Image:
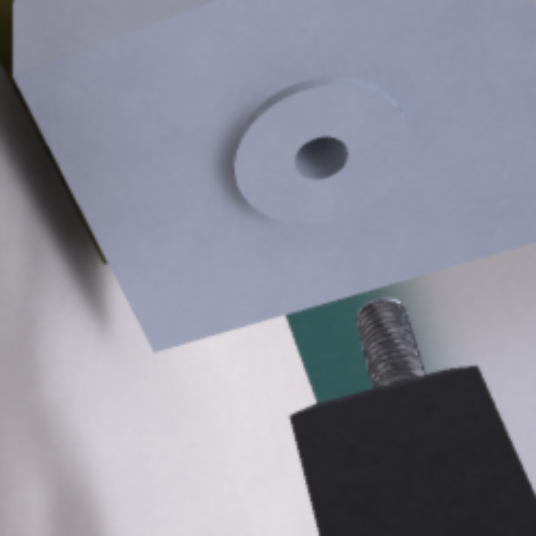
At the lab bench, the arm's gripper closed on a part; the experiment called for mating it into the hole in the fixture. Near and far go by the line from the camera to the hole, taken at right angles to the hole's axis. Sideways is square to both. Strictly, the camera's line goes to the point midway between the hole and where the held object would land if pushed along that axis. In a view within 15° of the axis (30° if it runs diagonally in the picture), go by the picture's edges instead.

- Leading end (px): (381, 315)
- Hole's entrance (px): (321, 158)
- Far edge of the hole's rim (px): (328, 177)
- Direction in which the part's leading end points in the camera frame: [0.10, -0.58, 0.81]
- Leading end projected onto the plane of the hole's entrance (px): (315, 138)
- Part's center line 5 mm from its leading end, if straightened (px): (398, 361)
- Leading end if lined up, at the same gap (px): (386, 336)

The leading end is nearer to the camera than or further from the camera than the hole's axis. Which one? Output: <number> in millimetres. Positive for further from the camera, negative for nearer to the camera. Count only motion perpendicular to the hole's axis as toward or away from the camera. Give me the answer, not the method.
-3

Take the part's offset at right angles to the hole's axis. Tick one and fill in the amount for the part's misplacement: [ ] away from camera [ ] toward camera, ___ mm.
Toward camera, 3 mm

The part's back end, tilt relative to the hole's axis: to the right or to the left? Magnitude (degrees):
Left, 4 degrees

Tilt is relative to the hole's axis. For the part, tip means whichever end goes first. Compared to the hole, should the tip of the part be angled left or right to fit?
Left.

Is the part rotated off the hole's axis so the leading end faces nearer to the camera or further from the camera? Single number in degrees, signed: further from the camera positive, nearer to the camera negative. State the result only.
+8
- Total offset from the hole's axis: 3 mm
